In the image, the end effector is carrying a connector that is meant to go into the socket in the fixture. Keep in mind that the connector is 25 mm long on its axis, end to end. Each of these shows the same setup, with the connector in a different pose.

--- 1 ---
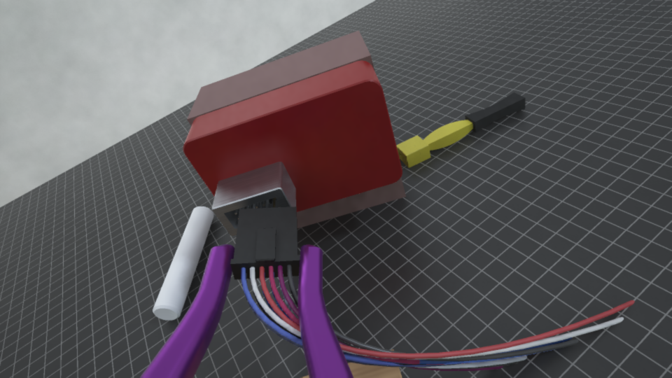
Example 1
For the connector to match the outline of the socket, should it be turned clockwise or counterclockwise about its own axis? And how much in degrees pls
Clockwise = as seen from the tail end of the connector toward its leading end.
Counterclockwise, 19°
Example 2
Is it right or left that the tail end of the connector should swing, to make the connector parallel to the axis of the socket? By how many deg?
Left, 1°
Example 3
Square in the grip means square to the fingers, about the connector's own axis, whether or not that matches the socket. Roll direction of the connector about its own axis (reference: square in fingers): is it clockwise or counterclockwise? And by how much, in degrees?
0°
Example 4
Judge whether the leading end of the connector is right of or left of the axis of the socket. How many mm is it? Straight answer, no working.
Right, 5.6 mm
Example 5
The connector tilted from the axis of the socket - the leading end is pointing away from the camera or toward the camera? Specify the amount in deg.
Toward, 4°
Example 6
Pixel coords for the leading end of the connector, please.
(269, 215)
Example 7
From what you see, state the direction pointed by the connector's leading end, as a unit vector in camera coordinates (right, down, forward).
[-0.09, -0.69, 0.72]
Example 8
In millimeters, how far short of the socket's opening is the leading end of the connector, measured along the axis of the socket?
3.6 mm

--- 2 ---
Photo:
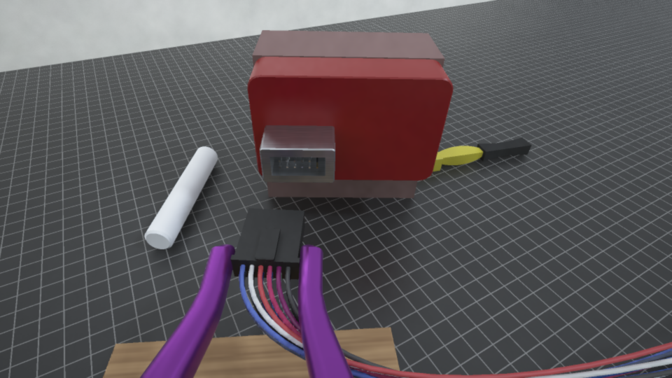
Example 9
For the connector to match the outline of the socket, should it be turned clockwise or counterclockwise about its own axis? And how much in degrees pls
0°
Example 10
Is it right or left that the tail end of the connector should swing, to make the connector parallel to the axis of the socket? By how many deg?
Right, 3°
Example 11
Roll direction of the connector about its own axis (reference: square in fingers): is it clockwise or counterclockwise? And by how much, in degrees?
0°
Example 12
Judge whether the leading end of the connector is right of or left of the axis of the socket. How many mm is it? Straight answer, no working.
Left, 5.8 mm
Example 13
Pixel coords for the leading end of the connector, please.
(277, 216)
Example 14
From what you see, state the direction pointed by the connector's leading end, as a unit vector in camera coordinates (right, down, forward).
[0.04, -0.65, 0.76]
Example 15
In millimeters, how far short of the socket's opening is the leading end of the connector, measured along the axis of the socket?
16.2 mm

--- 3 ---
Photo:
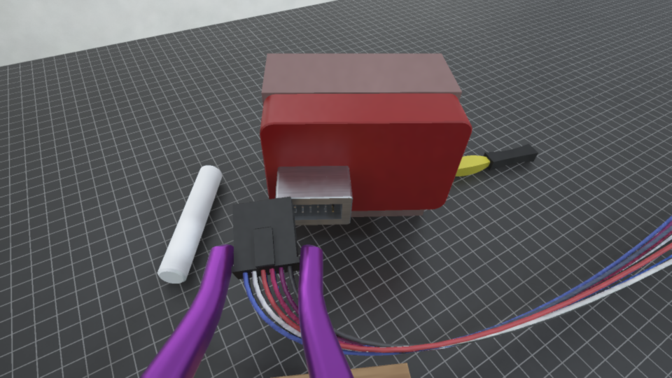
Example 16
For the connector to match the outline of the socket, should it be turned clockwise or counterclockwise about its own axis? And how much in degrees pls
Clockwise, 5°
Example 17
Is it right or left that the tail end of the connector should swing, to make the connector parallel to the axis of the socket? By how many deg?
Left, 7°
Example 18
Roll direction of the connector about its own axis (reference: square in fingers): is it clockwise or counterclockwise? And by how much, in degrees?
Counterclockwise, 3°
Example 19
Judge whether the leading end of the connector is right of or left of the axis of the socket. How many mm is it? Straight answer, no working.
Left, 19.2 mm
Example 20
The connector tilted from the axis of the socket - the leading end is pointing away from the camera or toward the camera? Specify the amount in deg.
Toward, 14°
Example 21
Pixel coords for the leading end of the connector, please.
(263, 205)
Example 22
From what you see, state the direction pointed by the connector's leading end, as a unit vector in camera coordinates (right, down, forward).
[-0.14, -0.87, 0.47]
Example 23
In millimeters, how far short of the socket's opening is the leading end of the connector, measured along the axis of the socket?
2.0 mm

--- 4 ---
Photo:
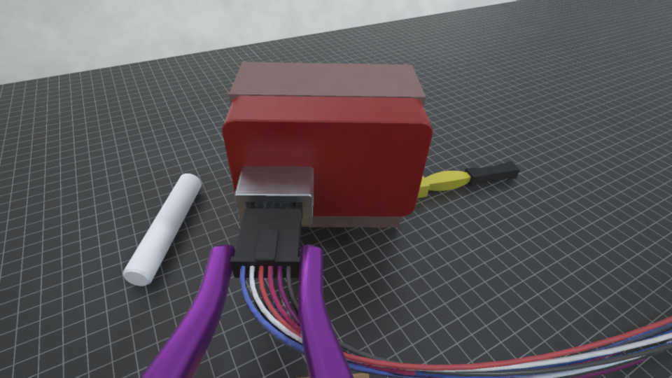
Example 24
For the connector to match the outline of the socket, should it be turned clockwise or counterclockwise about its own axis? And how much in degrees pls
0°
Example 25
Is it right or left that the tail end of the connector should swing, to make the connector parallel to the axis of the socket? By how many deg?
0°
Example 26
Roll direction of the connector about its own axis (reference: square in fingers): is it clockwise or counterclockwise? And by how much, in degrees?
0°
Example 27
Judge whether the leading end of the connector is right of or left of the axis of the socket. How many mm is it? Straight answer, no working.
0.0 mm
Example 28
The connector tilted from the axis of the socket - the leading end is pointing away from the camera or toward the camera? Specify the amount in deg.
0°
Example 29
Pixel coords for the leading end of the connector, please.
(274, 216)
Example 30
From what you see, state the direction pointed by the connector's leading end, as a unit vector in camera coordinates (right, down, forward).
[-0.01, -0.66, 0.75]
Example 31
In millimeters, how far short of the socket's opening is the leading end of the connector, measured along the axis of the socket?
3.0 mm

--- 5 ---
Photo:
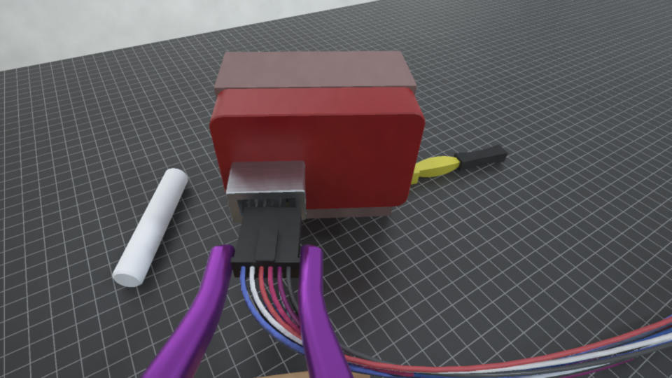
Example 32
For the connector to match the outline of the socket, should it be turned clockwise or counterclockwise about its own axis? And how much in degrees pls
0°
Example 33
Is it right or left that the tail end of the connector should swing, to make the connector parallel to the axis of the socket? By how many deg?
Right, 3°
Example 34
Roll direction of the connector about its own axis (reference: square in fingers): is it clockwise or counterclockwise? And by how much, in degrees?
0°
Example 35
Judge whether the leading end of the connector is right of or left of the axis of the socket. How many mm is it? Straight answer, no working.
Right, 2.6 mm
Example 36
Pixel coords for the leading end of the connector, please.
(273, 214)
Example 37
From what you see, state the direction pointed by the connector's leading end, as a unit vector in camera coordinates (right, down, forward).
[-0.01, -0.70, 0.72]
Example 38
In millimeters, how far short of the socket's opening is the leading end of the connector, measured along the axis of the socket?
2.0 mm

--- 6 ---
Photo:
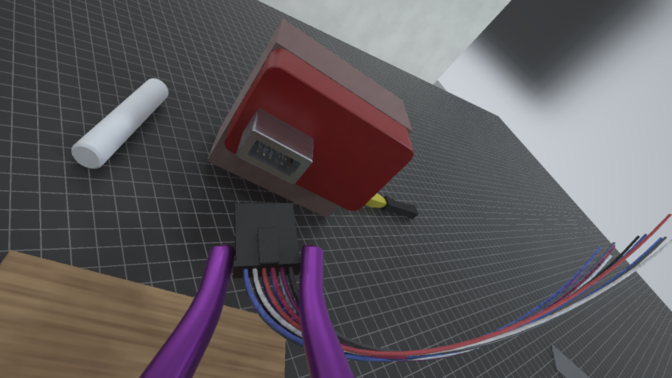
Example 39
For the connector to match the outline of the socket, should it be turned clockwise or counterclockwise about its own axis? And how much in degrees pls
Clockwise, 22°
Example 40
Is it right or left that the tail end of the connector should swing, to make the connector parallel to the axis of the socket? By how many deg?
Left, 12°
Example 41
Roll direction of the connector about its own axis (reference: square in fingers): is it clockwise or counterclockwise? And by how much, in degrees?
Clockwise, 12°
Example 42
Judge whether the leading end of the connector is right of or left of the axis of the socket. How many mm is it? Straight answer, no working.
Left, 0.9 mm
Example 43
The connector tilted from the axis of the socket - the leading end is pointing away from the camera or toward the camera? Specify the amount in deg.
Toward, 9°
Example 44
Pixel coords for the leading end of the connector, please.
(263, 209)
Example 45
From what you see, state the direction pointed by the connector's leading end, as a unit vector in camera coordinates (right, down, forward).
[-0.17, -0.79, 0.59]
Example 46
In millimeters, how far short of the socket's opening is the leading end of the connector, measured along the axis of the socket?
28.8 mm

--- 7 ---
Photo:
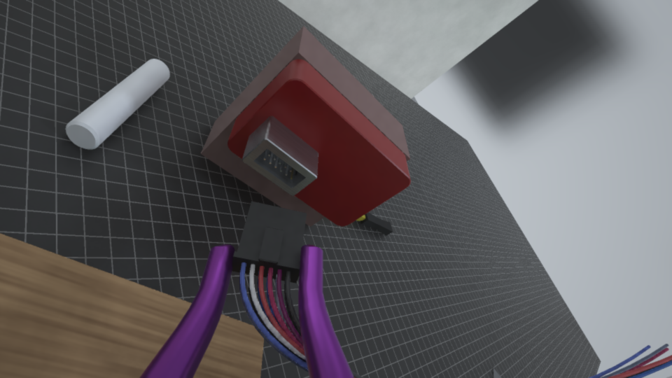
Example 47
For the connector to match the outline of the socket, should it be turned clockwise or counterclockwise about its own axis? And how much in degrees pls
Clockwise, 30°
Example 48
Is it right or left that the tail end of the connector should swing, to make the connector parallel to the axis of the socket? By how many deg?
Right, 2°
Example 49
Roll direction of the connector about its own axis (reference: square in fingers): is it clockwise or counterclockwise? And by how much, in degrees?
Clockwise, 14°
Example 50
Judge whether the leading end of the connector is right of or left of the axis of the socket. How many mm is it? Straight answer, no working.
Right, 2.0 mm
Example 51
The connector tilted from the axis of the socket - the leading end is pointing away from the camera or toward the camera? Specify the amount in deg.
Toward, 3°
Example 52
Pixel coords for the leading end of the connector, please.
(277, 213)
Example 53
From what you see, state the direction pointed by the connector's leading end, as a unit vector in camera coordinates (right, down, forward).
[0.06, -0.71, 0.70]
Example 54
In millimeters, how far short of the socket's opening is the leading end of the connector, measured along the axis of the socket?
24.9 mm

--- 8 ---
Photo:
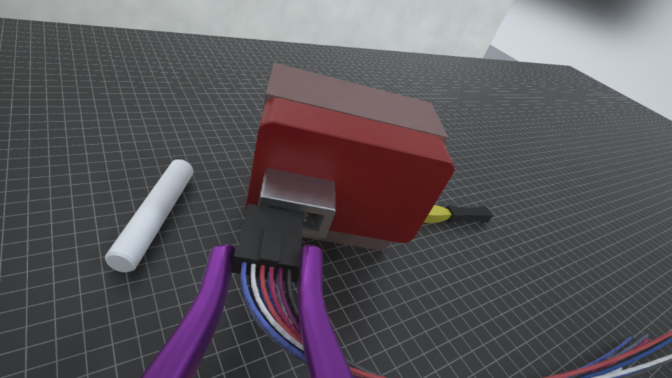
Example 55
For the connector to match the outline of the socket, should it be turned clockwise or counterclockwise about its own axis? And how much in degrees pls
Counterclockwise, 1°
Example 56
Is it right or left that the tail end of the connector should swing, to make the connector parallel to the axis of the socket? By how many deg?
0°
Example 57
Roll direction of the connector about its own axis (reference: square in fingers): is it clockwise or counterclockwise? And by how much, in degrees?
Clockwise, 15°
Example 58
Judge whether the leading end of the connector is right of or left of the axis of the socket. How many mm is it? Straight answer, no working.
Left, 7.9 mm
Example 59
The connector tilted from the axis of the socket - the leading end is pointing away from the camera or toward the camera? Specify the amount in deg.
Toward, 1°
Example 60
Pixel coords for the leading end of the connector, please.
(274, 216)
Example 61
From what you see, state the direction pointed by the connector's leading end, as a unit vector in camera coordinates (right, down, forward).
[-0.01, -0.66, 0.75]
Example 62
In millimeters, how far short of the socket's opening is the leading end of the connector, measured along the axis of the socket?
0.3 mm
